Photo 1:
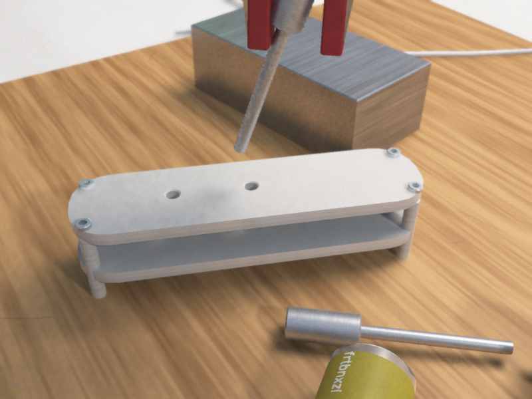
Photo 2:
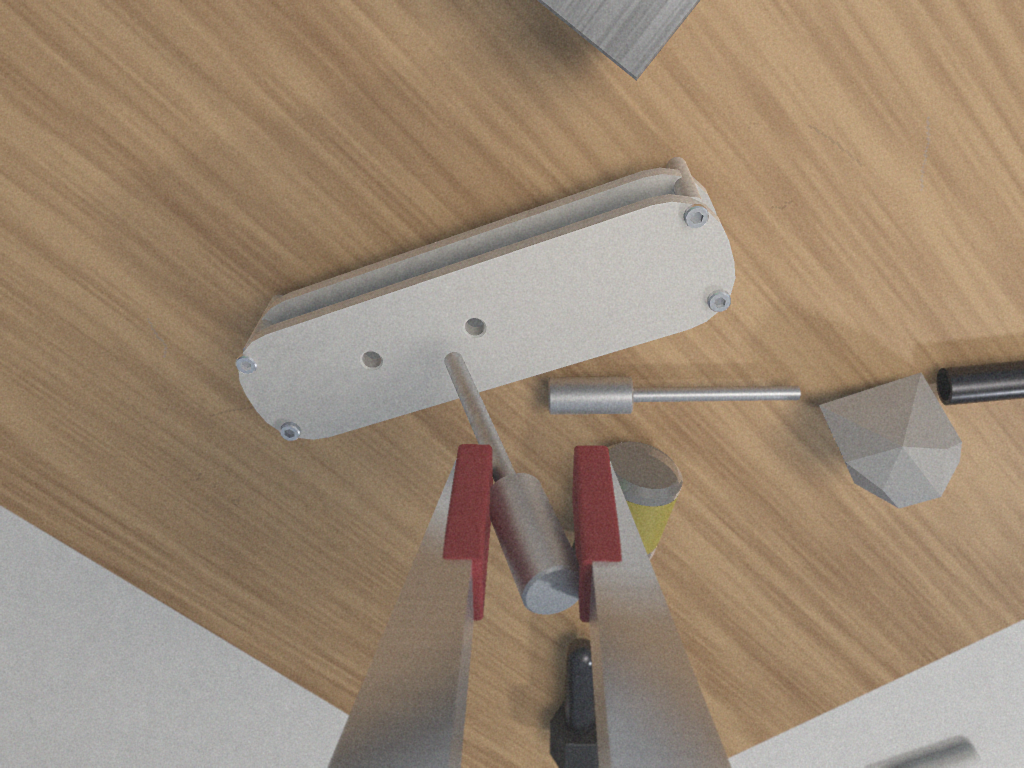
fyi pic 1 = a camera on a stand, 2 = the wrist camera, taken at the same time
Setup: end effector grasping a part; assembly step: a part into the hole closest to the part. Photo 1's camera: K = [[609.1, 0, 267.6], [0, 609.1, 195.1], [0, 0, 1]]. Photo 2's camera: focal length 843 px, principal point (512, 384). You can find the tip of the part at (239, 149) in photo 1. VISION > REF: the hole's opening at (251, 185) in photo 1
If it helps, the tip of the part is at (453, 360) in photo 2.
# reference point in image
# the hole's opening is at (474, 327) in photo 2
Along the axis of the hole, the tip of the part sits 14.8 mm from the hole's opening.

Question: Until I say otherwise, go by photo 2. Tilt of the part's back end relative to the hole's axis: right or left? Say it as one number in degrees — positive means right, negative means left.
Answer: +18
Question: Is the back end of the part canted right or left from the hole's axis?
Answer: Right
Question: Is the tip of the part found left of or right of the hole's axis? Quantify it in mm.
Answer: Left, 3.8 mm
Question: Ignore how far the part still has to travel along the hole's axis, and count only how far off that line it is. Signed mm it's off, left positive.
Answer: 3.8 mm
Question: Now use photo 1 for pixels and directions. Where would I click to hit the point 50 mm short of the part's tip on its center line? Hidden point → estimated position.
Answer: (288, 16)
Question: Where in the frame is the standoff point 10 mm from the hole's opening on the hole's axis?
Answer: (250, 162)
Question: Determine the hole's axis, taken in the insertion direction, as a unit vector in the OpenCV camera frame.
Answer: [-0.01, 0.79, 0.61]
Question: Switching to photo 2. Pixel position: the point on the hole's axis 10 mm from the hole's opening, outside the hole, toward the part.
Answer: (471, 349)
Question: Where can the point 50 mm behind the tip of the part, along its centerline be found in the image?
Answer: (517, 504)
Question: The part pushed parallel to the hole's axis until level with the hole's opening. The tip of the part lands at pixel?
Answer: (458, 327)
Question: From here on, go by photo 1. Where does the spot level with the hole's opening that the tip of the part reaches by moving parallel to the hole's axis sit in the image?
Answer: (240, 184)
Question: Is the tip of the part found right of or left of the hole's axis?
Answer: Left
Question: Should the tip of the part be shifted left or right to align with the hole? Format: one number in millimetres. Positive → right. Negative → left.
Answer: +3.7
